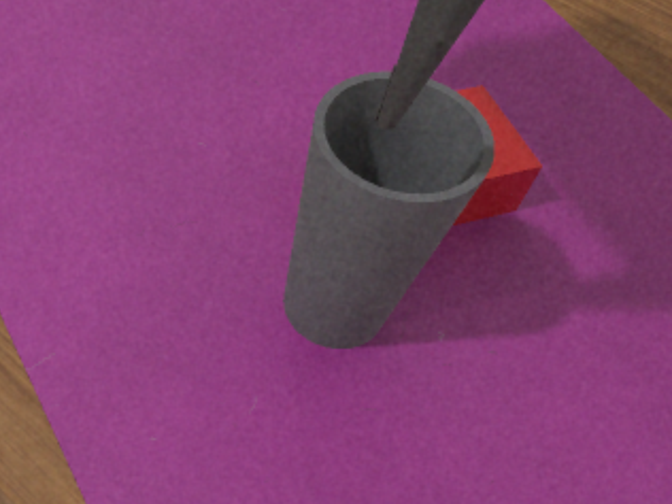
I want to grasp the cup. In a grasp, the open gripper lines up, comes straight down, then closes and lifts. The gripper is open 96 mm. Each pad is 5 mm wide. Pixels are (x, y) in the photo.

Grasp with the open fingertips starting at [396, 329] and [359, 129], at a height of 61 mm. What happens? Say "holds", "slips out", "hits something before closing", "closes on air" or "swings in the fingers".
holds
